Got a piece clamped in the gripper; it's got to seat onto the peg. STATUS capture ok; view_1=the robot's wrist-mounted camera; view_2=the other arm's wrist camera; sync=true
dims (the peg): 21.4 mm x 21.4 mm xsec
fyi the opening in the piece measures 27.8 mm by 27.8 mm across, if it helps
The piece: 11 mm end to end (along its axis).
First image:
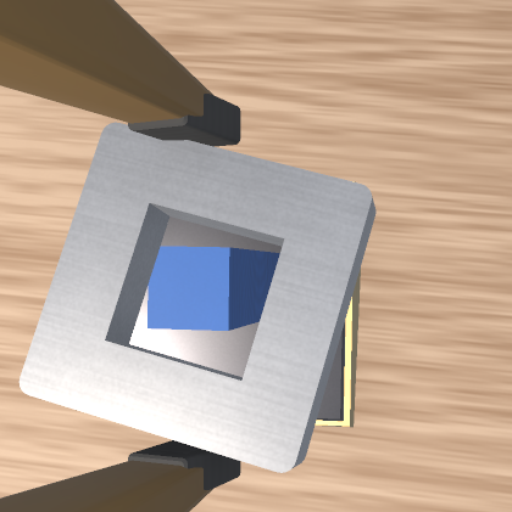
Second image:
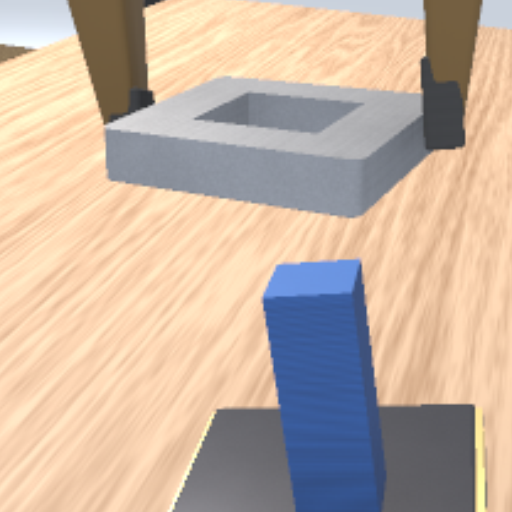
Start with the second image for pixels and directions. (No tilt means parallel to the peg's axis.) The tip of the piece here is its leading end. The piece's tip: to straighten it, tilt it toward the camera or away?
Toward, by 2°.
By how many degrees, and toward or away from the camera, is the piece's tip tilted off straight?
2 degrees, away from the camera.
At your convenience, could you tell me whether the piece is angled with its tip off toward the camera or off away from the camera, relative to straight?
Away
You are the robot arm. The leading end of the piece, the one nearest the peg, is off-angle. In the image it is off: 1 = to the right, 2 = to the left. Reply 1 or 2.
2
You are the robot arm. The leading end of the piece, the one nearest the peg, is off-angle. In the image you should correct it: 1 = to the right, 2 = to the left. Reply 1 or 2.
1
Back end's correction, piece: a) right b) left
b
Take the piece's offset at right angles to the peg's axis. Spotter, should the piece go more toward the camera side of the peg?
No
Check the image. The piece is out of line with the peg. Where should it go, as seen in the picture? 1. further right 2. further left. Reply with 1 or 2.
1
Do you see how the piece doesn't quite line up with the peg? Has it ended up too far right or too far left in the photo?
It's ended up too far left.
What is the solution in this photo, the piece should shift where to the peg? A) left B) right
B
